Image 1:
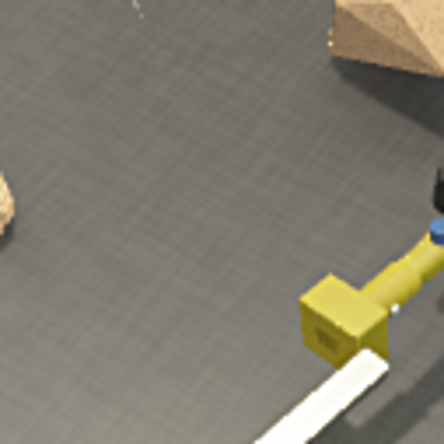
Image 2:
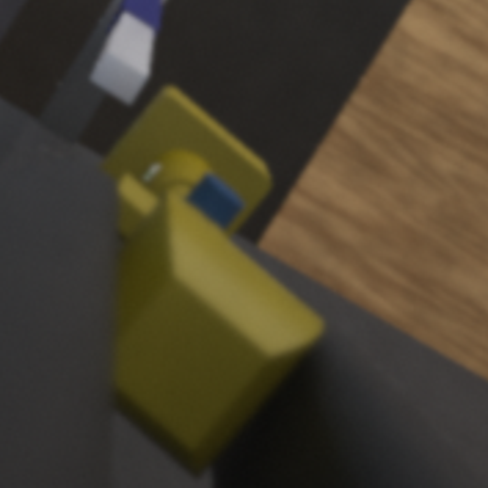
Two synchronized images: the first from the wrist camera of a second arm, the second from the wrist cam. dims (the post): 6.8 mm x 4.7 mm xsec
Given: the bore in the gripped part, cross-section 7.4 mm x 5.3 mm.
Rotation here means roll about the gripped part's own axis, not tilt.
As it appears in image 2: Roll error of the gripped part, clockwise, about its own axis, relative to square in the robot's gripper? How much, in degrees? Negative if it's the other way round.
7.8
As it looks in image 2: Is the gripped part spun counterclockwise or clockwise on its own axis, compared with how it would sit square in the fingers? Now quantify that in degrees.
7.8 degrees clockwise
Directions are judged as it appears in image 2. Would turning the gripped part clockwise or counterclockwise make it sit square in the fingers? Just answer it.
counterclockwise
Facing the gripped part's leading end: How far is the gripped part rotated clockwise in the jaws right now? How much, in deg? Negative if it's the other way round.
-7.8
